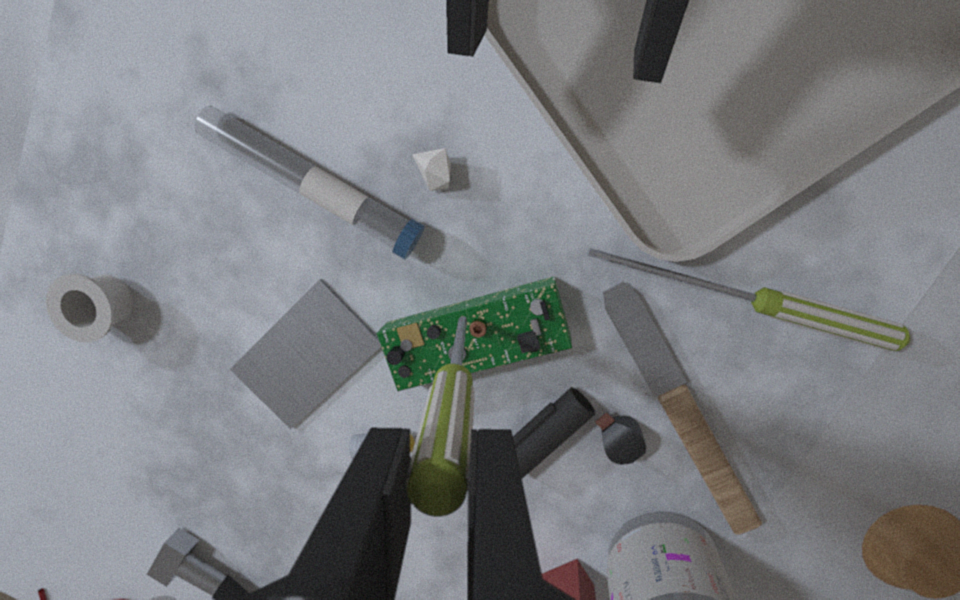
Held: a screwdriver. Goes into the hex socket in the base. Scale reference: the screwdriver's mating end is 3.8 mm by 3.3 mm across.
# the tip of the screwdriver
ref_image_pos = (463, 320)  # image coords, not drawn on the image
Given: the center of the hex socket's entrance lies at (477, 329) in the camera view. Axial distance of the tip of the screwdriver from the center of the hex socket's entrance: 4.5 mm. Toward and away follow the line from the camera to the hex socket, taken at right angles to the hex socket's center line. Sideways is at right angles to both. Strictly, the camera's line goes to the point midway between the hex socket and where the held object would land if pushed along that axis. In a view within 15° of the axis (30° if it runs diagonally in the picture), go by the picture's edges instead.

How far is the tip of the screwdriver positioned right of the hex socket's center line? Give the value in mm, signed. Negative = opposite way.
-7.6

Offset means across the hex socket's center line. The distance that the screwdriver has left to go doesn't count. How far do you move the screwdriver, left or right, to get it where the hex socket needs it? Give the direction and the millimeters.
7.6 mm right

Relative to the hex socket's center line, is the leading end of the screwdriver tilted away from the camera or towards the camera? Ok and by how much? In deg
5° away

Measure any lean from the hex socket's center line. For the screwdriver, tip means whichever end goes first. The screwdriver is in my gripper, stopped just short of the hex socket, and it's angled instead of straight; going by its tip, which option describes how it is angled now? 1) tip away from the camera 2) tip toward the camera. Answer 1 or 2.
1

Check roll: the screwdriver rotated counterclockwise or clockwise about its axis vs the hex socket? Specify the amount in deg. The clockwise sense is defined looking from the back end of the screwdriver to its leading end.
Hard to tell from this view: somewhere between 18° clockwise and 12° counterclockwise. A closer look or another angle would help.

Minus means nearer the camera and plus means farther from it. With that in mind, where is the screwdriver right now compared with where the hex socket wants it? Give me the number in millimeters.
-2.7 mm

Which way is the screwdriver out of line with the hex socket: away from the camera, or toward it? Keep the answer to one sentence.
It is out of line toward the camera.

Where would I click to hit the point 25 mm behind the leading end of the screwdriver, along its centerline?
(460, 335)

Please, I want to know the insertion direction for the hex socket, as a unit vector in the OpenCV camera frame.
[0.12, -0.25, 0.96]

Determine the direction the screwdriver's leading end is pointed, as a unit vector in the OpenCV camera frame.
[0.01, -0.20, 0.98]

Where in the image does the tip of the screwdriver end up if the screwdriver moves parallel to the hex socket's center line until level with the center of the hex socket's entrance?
(464, 317)

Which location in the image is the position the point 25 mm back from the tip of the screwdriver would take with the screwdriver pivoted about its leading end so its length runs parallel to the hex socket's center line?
(453, 338)
